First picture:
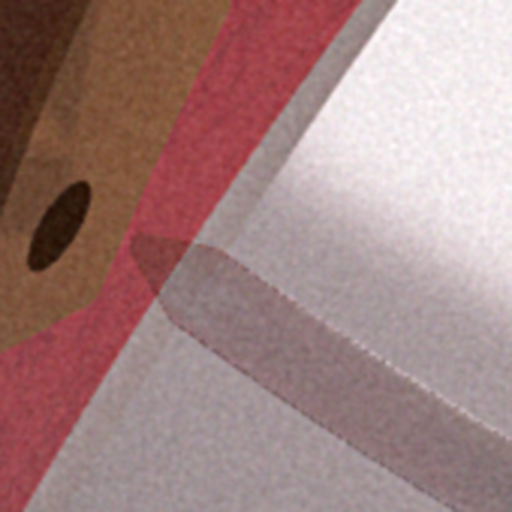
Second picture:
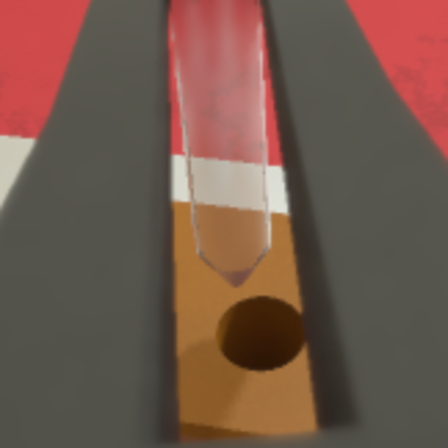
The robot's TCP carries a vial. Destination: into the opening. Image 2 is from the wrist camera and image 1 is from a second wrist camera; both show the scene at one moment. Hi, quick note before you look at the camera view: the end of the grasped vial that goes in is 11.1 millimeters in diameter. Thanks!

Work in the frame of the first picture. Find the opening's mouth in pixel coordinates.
(60, 226)
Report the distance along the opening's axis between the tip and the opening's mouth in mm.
10.0 mm
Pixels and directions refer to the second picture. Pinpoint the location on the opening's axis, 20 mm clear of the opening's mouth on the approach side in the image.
(256, 243)
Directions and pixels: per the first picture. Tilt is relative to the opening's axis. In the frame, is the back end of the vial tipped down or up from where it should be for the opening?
down
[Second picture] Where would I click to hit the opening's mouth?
(261, 332)
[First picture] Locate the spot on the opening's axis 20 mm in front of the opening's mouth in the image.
(184, 309)
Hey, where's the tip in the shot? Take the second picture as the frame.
(236, 279)
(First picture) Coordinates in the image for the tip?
(135, 241)
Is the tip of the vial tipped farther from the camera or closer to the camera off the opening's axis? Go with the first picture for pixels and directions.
Farther
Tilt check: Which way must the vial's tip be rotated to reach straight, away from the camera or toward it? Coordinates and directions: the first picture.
The tip must be rotated 5° toward the camera.
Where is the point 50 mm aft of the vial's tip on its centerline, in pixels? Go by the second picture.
(217, 44)
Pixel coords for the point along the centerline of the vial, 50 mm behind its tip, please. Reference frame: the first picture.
(469, 467)
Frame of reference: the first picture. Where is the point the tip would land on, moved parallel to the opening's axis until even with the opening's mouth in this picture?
(75, 200)
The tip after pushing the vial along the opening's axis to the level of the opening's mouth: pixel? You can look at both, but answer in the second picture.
(239, 322)
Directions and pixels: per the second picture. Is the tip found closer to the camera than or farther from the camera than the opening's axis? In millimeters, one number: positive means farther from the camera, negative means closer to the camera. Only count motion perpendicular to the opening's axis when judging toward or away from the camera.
+2.2
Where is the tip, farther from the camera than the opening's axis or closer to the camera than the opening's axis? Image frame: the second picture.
Farther
